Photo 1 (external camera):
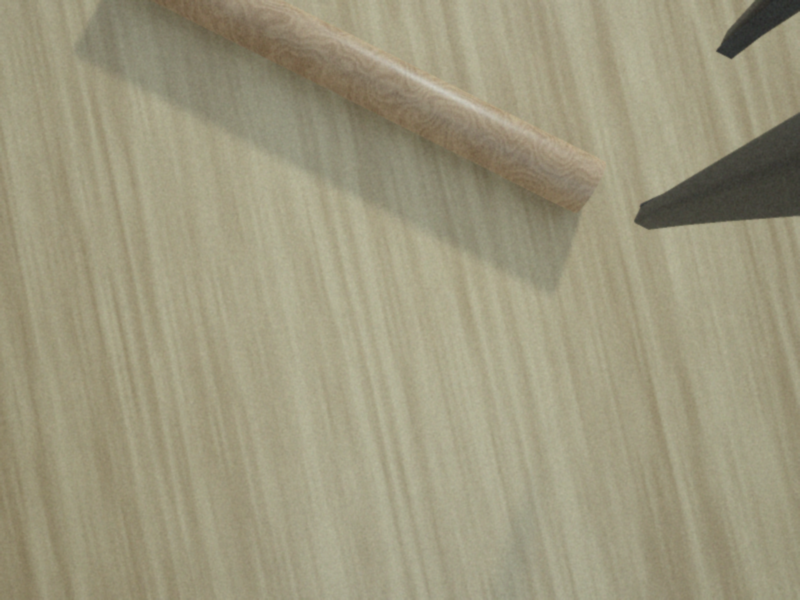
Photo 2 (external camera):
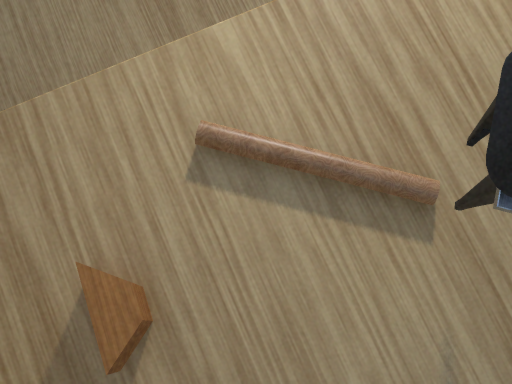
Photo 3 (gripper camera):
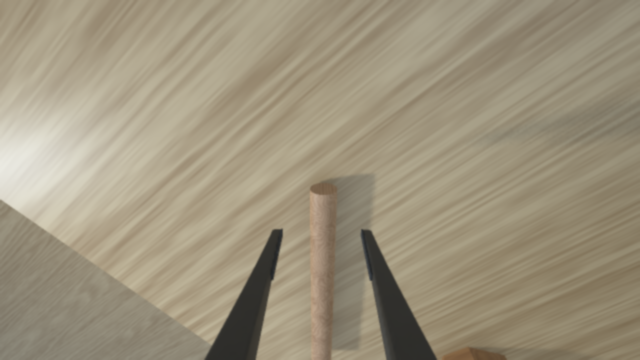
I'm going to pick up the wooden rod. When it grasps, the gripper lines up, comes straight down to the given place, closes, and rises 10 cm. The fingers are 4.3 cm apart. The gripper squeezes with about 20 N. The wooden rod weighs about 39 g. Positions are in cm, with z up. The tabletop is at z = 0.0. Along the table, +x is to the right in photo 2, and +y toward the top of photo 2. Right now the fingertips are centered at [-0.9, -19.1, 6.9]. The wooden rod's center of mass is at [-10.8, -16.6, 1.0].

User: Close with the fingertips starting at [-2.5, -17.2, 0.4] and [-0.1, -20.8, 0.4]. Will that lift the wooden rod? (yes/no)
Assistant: no
